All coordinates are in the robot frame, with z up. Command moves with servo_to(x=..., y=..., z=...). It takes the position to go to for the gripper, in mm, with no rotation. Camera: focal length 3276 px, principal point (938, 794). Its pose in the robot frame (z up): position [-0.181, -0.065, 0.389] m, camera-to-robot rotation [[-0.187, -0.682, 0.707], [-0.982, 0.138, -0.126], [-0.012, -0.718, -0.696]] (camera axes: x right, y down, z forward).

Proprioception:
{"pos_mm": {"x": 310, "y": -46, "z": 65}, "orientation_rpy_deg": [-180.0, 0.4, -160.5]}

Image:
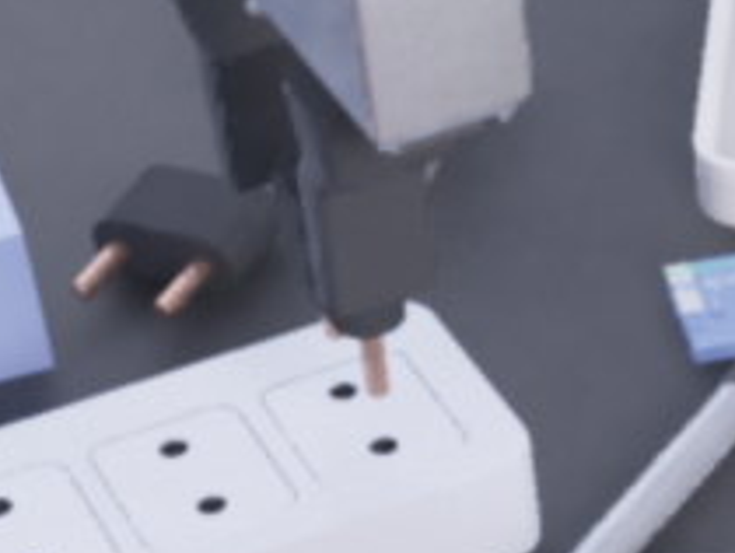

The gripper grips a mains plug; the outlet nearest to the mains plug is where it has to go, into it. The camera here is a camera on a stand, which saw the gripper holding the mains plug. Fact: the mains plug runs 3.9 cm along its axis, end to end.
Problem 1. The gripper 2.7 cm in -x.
servo_to(x=283, y=-46, z=65)
